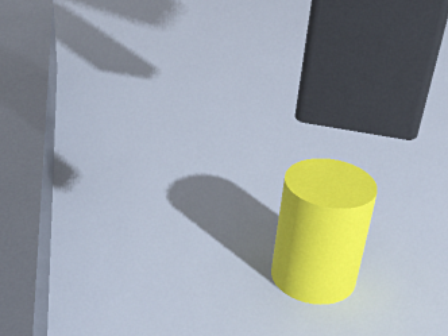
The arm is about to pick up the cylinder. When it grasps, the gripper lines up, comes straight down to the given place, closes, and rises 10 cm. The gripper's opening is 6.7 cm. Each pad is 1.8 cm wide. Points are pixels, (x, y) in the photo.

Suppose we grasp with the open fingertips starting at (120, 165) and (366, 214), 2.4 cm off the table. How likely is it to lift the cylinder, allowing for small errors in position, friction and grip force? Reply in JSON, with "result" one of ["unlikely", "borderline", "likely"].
{"result": "borderline"}
